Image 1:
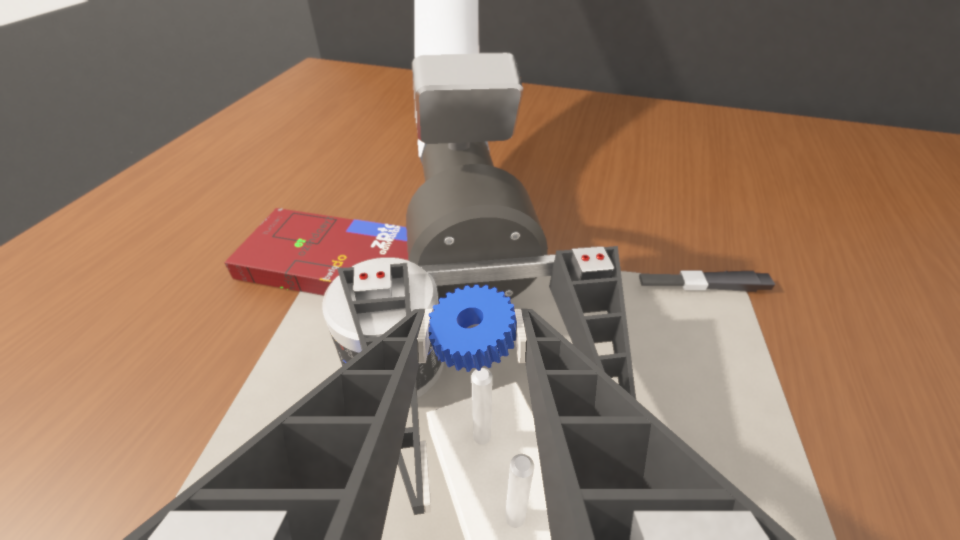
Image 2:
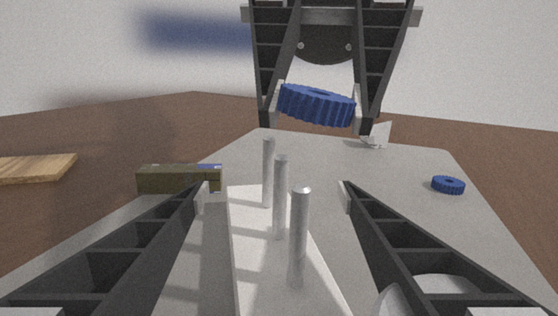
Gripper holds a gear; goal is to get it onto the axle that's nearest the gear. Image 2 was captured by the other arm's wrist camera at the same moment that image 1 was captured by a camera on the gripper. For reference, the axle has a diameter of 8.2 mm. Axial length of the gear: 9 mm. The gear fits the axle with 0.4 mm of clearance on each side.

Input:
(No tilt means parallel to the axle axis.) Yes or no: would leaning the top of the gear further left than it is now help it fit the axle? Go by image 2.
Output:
yes

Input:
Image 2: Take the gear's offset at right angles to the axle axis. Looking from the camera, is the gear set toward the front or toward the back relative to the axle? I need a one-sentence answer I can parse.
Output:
It is set toward the back.

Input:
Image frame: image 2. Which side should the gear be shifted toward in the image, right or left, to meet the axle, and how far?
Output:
Left, 2.4 mm
